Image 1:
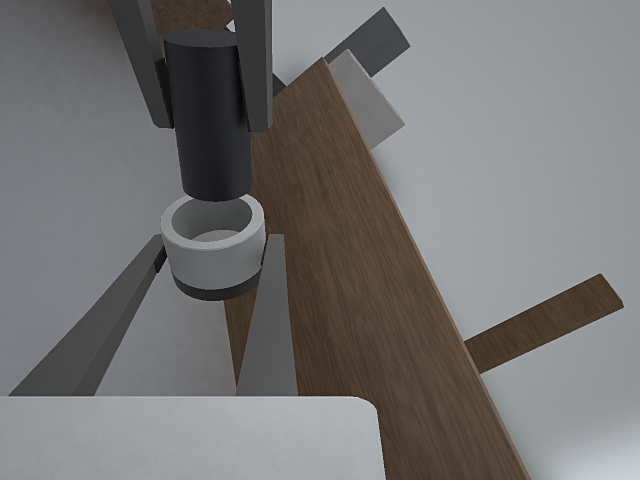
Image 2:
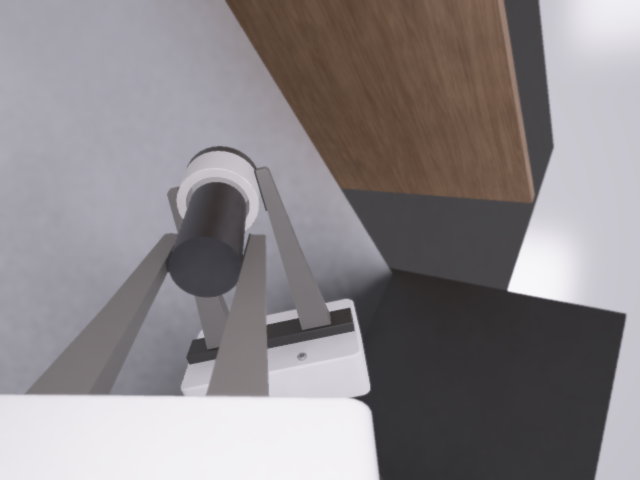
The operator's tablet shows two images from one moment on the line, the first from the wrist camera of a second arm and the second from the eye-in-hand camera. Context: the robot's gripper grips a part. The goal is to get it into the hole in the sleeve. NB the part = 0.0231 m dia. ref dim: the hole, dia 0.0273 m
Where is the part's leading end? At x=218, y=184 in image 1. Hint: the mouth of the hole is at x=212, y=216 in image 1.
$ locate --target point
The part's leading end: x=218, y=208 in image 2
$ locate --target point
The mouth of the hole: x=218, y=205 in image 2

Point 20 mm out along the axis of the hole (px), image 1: x=203, y=165
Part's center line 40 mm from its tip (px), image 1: x=208, y=59
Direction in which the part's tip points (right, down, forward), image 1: [-0.06, 0.82, 0.57]
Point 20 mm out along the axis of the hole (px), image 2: x=212, y=230
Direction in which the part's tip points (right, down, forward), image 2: [-0.11, -0.49, 0.87]
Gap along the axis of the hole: 10 mm
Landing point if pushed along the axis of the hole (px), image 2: x=220, y=195
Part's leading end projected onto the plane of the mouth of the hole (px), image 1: x=222, y=209
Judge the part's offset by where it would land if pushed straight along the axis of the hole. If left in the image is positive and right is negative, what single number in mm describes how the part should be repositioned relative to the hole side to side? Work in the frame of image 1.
+4 mm
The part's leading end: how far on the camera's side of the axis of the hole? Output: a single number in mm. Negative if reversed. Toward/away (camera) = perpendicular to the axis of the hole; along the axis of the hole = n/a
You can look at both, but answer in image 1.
-3
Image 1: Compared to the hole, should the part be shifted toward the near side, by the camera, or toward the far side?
Toward the near side, 3 mm.
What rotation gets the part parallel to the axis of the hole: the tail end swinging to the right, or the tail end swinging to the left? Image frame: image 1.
Left
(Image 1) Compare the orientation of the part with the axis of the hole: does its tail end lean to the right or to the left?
Right
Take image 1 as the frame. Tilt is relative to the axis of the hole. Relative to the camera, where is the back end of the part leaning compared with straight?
Away from the camera
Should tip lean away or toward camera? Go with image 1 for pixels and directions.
away
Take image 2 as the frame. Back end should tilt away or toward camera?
away
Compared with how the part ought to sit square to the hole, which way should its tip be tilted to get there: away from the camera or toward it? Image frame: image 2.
Toward it
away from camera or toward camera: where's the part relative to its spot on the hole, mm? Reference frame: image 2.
toward camera, 5 mm
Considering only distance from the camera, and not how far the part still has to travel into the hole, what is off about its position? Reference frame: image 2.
It is too close to the camera
